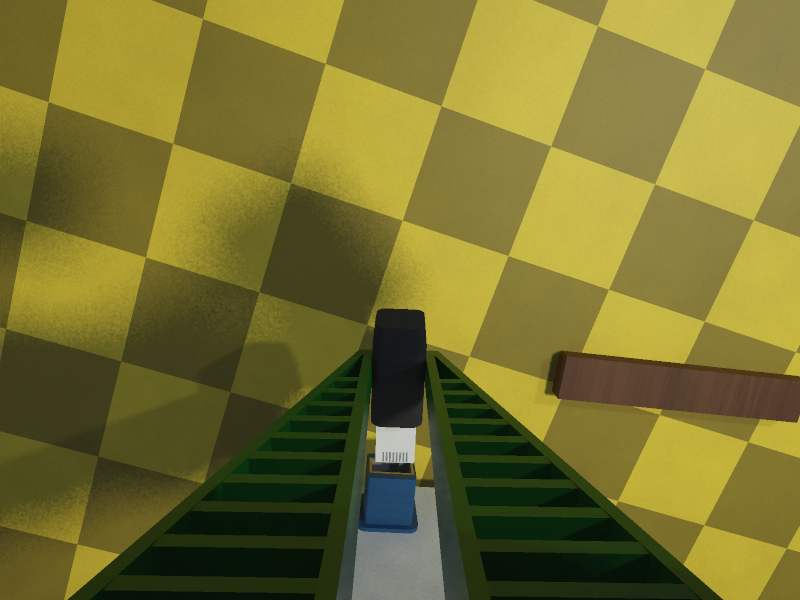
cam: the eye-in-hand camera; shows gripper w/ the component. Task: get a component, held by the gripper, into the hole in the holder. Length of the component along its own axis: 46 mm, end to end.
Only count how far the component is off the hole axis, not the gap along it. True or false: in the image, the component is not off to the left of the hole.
True
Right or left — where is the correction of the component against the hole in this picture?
Left
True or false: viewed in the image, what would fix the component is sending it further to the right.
False
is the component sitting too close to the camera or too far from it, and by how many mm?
too close to the camera, 4.8 mm
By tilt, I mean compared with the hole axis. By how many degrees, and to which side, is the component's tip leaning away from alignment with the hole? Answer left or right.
3 degrees, right
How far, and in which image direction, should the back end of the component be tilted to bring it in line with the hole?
3° to the right
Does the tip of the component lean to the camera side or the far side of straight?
It leans to the far side, by 8°.
